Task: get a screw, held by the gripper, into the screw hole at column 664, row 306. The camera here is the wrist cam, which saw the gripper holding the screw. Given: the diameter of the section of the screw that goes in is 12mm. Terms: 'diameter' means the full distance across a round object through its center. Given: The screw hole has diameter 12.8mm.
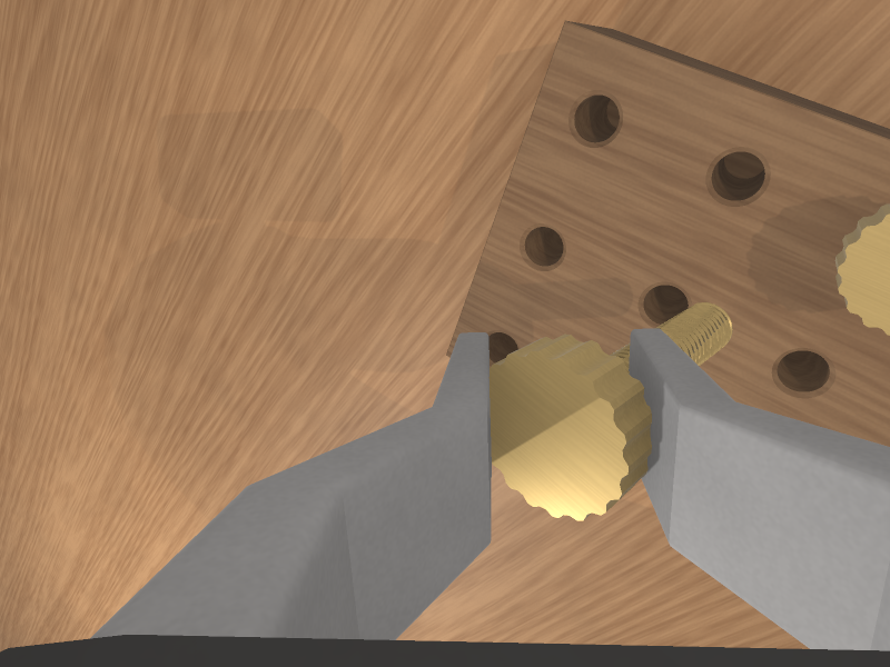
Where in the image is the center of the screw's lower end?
(707, 326)
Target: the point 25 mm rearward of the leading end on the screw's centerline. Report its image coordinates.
(659, 359)
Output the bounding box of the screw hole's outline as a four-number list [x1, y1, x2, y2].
[642, 286, 687, 326]
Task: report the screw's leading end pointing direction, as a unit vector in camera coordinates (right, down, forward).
[0.68, -0.28, 0.67]
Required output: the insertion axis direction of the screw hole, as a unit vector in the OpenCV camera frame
[0.46, -0.36, 0.81]
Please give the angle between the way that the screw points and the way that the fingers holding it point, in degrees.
39°
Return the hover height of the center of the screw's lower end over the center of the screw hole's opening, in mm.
36 mm
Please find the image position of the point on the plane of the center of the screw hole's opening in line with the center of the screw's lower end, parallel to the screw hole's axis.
(722, 280)
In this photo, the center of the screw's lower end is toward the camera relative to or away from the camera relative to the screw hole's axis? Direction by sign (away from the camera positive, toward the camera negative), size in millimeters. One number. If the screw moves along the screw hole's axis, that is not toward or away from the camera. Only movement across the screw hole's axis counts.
-13
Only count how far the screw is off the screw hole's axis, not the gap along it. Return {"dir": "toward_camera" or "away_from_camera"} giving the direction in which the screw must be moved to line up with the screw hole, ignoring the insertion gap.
{"dir": "away_from_camera"}
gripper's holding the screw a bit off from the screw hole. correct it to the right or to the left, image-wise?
to the left
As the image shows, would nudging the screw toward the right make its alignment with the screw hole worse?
Yes
